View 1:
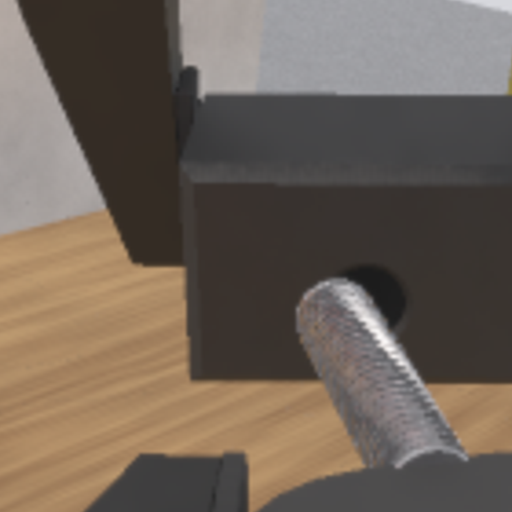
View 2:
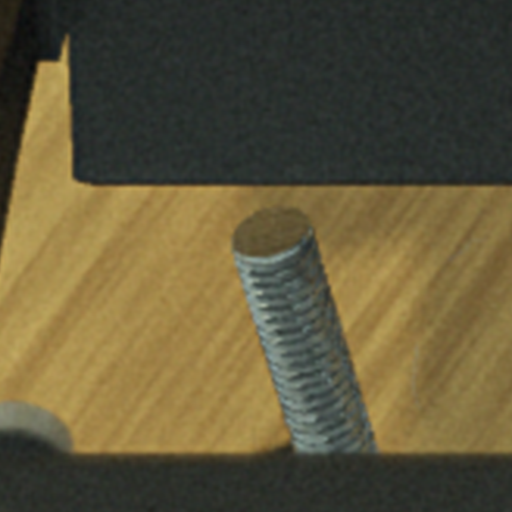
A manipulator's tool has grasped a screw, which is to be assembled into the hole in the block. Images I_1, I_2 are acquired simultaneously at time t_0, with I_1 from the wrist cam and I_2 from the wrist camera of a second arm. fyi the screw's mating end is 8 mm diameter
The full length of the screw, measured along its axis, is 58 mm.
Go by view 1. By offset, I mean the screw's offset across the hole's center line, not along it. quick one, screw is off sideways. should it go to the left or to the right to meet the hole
to the right
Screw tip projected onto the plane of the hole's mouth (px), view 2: (269, 123)
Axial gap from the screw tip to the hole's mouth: 11 mm
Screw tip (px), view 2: (269, 231)
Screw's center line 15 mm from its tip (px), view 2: (310, 363)
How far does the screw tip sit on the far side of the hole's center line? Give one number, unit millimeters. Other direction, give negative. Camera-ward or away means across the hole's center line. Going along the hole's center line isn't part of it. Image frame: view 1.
-4
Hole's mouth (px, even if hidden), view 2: (302, 98)
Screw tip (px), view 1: (333, 314)
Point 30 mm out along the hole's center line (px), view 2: (300, 367)
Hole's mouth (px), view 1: (366, 305)
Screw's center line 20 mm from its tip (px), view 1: (385, 407)
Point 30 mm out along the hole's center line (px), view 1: (361, 446)
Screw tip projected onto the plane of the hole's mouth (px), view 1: (337, 269)
